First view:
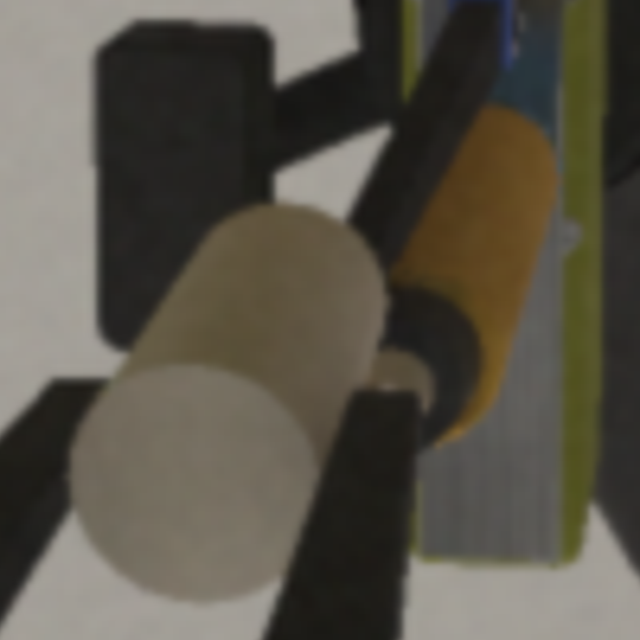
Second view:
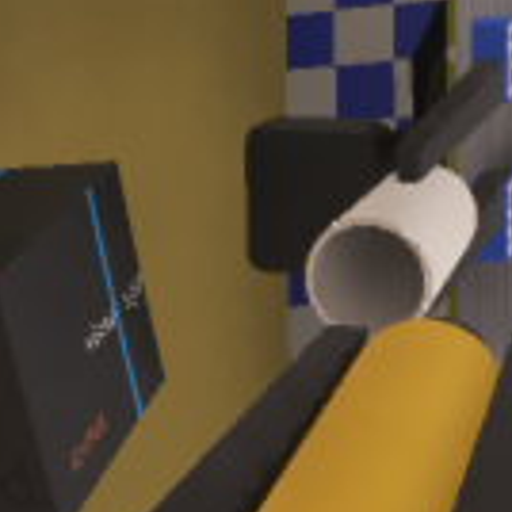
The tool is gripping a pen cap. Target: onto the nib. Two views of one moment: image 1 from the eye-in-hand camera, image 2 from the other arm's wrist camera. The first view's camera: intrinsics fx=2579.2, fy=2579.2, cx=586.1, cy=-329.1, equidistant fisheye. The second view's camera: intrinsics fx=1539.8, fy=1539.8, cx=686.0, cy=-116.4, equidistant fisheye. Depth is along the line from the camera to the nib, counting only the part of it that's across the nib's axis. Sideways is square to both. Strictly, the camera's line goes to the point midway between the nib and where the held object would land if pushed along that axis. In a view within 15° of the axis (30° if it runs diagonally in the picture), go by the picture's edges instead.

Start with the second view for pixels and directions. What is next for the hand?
Swing the pen cap's back end 2° towards the camera, pivoting on its leading end. Move the pen cap 13 mm right and 1 mm away from the camera. Then slide it straight on.
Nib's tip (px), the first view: (383, 409)
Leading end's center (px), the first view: (286, 299)
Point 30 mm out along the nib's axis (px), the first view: (330, 531)
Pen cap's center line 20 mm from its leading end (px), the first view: (252, 367)
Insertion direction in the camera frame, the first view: [0.05, -0.02, 1.00]
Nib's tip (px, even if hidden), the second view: (447, 350)
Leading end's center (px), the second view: (367, 280)
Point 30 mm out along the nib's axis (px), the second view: (476, 287)
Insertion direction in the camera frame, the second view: [0.01, 0.00, -1.00]
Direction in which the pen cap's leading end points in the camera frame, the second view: [0.02, -0.04, -1.00]
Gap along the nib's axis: 5 mm
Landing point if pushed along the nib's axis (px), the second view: (361, 290)
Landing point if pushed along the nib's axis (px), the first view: (295, 285)
